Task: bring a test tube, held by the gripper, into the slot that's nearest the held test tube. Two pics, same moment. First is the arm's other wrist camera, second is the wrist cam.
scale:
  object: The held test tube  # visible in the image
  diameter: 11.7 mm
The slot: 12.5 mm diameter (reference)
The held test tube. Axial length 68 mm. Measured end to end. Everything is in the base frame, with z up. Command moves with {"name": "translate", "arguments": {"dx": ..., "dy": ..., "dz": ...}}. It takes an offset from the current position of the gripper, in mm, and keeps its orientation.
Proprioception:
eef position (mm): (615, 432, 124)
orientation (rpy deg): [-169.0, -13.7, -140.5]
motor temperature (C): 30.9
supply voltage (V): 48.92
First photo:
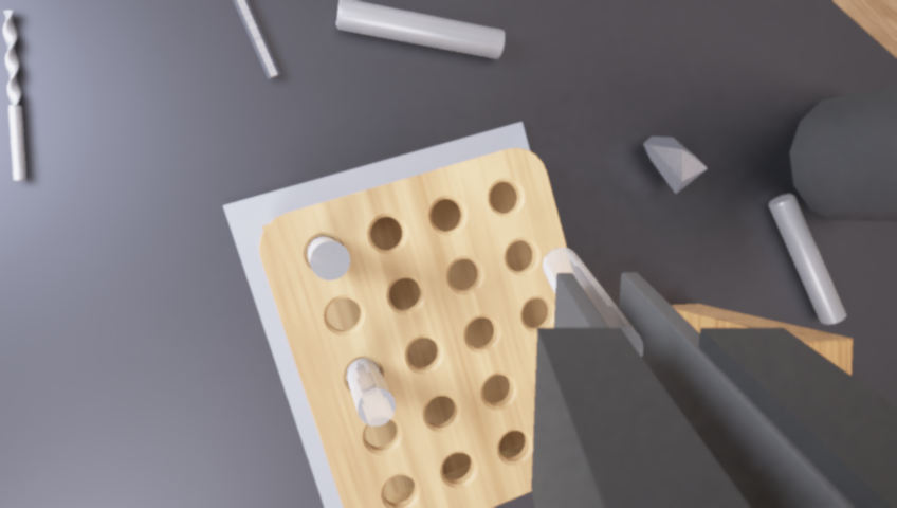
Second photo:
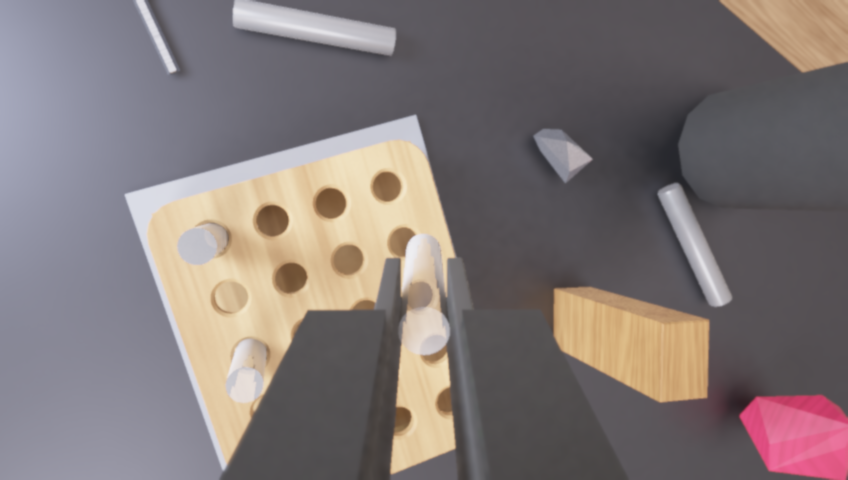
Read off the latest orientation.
[-169.0, -13.7, -140.5]
